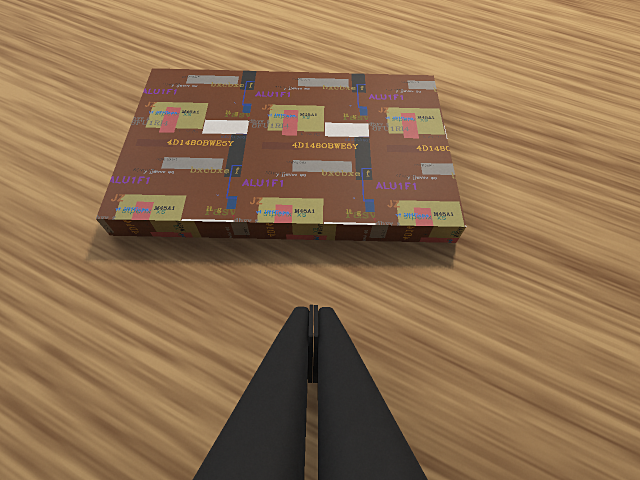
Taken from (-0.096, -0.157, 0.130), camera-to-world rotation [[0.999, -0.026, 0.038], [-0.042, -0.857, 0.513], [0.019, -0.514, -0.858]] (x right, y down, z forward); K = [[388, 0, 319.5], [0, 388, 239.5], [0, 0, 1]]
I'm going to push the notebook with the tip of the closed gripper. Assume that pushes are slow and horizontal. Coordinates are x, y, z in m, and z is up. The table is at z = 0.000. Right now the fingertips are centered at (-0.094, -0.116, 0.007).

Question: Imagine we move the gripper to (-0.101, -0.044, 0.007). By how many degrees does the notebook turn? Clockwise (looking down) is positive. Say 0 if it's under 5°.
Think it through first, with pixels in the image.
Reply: The push goes from (313, 325) to (291, 159).
In the image, it goes mostly up.
The center of mass is at (289, 146).
The push's line passes through the center of mass.
Pushing up, through the center of mass, slides it with almost no turn.
Answer: 0

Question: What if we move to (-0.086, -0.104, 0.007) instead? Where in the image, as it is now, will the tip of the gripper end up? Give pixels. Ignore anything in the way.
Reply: (335, 290)
